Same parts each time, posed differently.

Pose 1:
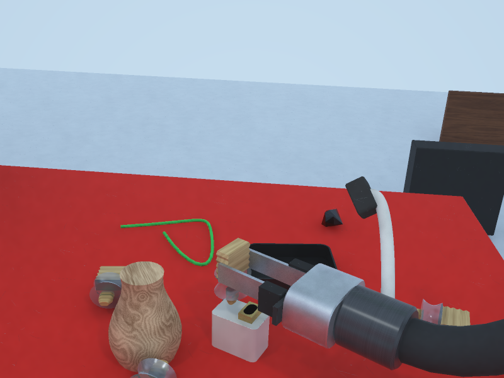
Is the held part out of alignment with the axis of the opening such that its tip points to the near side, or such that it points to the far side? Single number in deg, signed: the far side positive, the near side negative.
0
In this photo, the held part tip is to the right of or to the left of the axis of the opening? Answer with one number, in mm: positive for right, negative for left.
-22.1
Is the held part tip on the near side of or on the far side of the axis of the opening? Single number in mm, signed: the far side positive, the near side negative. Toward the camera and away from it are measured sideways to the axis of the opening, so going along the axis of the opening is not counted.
+10.1
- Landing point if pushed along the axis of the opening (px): (232, 303)

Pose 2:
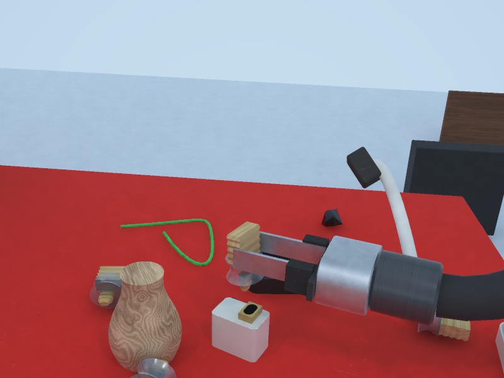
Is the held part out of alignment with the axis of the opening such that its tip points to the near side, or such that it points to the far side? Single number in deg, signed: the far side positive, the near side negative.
-2
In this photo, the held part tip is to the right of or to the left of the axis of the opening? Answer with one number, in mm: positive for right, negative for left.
-6.7
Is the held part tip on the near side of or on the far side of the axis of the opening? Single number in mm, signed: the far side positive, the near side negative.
+0.9
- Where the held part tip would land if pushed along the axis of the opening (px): (244, 308)
